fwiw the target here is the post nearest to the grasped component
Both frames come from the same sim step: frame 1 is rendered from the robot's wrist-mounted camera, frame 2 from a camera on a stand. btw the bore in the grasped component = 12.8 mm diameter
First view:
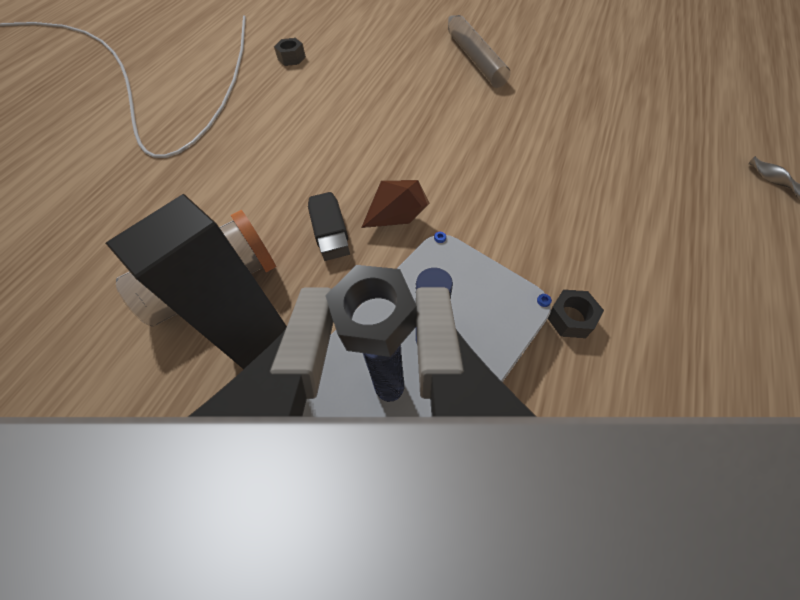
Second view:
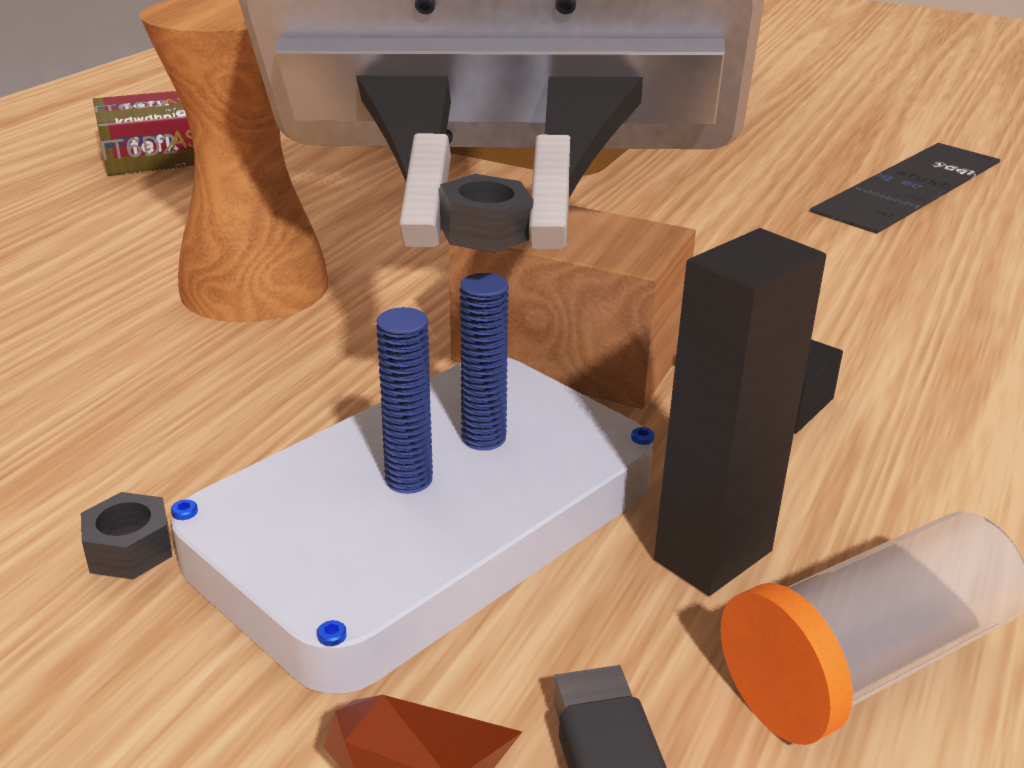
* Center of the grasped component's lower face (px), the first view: (376, 319)
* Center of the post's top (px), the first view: (380, 341)
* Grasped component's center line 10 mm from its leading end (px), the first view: (370, 300)
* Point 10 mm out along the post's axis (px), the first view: (377, 326)
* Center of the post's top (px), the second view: (484, 282)
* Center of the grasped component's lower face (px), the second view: (484, 232)
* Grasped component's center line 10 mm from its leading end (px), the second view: (486, 192)
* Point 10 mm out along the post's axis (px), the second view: (484, 244)
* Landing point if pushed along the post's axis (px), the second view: (484, 283)
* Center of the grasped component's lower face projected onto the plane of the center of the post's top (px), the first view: (380, 340)

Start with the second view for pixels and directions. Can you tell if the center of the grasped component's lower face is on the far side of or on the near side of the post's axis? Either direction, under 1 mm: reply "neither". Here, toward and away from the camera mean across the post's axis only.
neither

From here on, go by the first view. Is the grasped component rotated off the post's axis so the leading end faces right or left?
Right

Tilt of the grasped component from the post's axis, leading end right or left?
Right
